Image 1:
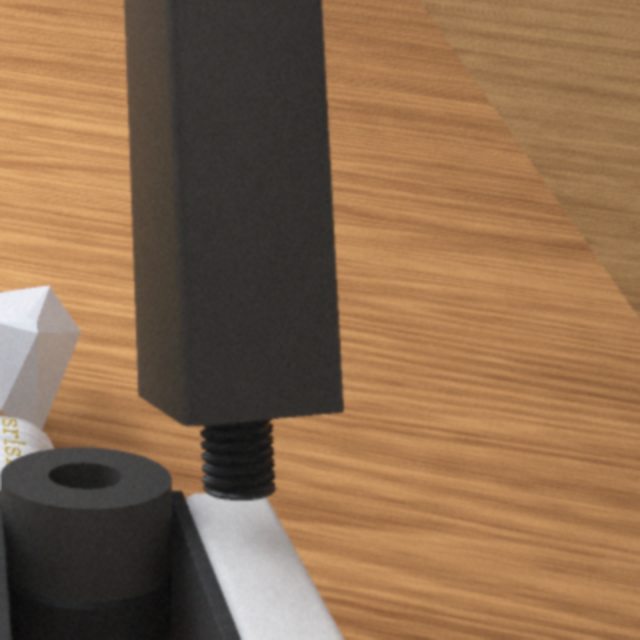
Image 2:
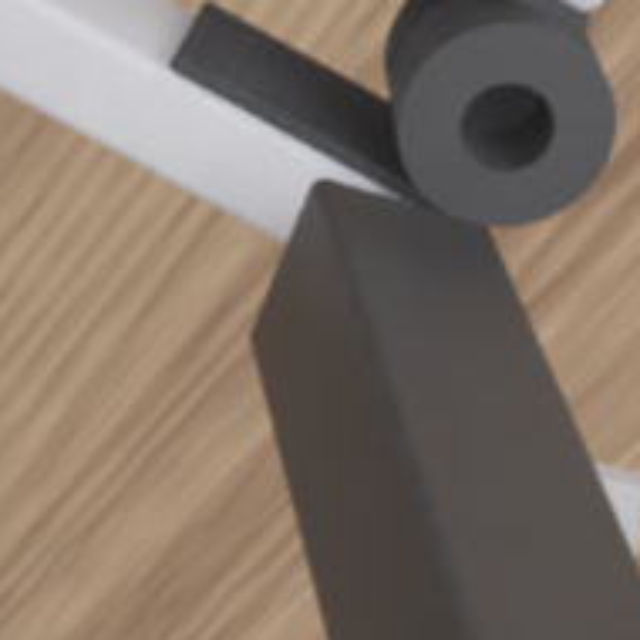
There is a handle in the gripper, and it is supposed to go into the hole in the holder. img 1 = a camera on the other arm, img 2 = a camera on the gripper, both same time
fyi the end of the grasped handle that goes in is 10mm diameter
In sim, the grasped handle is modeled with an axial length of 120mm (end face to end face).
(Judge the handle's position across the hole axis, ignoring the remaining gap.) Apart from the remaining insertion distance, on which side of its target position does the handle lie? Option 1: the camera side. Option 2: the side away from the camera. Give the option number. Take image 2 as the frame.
2

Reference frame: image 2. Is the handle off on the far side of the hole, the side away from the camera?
Yes

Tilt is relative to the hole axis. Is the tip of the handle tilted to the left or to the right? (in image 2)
The tip is tilted to the left.

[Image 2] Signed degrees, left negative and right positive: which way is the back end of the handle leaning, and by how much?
+5°
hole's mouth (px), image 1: x=85, y=475
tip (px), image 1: x=238, y=490
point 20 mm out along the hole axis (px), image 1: x=84, y=340
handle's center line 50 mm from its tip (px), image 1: x=222, y=121
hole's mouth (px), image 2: x=507, y=127
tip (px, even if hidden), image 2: x=354, y=241
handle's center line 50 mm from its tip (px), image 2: x=431, y=463
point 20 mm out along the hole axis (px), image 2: x=530, y=199
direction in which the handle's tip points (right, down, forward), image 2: [-0.13, -0.43, 0.90]
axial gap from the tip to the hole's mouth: 1 mm
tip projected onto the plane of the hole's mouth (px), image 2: x=354, y=238
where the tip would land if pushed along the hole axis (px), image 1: x=238, y=495

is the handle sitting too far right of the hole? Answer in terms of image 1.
yes

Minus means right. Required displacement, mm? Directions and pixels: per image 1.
21 mm
